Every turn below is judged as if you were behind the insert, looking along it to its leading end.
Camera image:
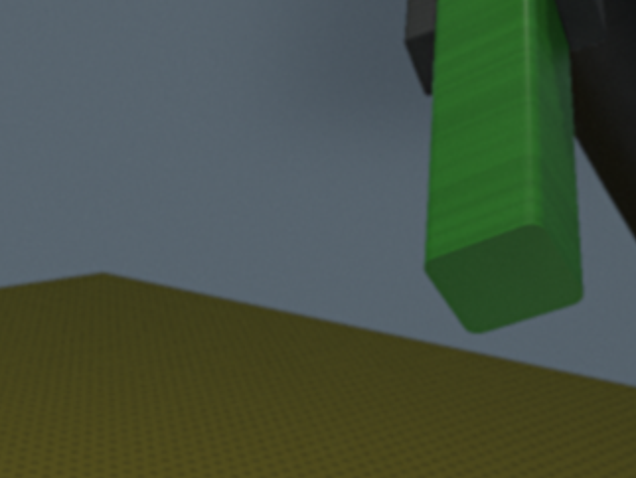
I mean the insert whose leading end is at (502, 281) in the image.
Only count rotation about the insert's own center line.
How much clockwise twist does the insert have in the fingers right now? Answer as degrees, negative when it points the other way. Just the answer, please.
9

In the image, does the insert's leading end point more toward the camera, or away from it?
toward

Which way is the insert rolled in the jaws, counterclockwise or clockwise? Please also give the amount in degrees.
clockwise, 9°
